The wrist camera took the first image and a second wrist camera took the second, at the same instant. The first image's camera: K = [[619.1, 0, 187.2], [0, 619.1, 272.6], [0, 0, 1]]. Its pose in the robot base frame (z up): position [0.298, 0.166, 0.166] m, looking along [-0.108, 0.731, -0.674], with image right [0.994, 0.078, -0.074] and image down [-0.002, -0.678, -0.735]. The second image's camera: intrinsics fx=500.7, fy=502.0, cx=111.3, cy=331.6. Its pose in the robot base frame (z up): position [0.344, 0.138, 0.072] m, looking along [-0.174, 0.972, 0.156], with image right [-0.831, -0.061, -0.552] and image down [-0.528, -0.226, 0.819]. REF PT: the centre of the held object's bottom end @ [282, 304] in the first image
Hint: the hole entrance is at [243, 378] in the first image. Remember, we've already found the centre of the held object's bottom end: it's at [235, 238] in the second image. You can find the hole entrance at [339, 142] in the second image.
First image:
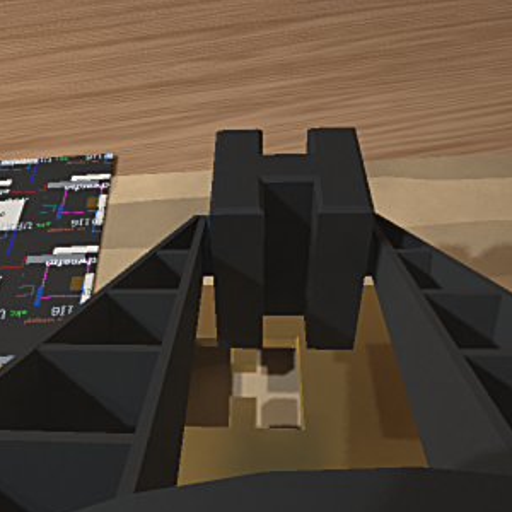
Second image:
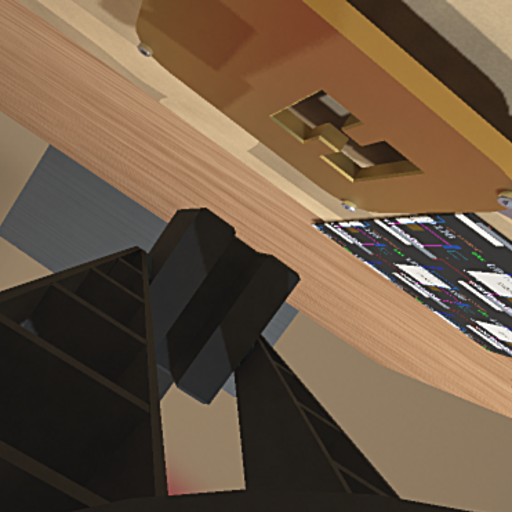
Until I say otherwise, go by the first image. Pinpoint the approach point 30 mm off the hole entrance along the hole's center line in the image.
[241, 309]
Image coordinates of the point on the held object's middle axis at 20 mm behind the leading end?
[284, 242]
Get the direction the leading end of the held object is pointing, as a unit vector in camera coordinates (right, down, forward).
[0.07, 0.74, 0.67]
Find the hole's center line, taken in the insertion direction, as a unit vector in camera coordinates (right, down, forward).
[0.07, 0.74, 0.67]
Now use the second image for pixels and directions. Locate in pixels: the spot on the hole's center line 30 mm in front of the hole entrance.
[273, 234]
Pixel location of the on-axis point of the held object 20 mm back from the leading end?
[193, 299]
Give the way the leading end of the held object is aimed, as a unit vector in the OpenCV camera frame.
[0.55, -0.82, -0.16]
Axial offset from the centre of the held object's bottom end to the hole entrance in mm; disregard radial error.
37.8 mm
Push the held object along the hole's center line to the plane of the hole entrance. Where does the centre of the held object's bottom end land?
[320, 115]
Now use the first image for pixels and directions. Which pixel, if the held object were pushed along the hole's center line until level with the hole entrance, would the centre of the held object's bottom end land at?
[278, 395]
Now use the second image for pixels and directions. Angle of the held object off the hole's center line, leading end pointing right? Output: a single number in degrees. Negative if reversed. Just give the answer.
0
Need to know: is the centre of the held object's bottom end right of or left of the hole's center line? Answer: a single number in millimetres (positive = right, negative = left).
-8.1
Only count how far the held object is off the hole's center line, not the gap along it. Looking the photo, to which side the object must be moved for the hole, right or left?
Right
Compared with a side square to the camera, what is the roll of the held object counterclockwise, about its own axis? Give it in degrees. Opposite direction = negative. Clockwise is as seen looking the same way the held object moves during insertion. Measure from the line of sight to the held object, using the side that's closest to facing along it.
-16
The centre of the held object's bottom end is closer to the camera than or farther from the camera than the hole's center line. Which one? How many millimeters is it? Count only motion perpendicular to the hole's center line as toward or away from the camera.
8.5 mm closer
